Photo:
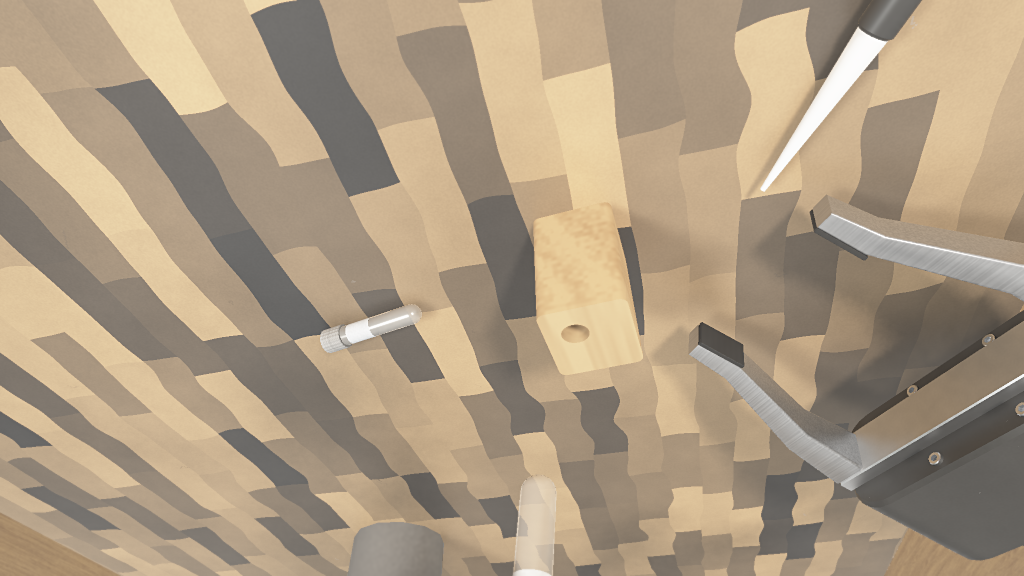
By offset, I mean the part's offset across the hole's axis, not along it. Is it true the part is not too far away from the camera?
Yes
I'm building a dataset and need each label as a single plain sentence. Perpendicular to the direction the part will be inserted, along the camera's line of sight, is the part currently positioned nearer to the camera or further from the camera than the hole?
It is positioned nearer to the camera.
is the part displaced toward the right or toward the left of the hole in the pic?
toward the left
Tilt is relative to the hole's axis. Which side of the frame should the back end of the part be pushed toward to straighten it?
Right
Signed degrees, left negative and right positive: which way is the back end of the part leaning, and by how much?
-5°
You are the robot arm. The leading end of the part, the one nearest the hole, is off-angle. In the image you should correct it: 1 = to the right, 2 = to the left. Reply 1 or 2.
2
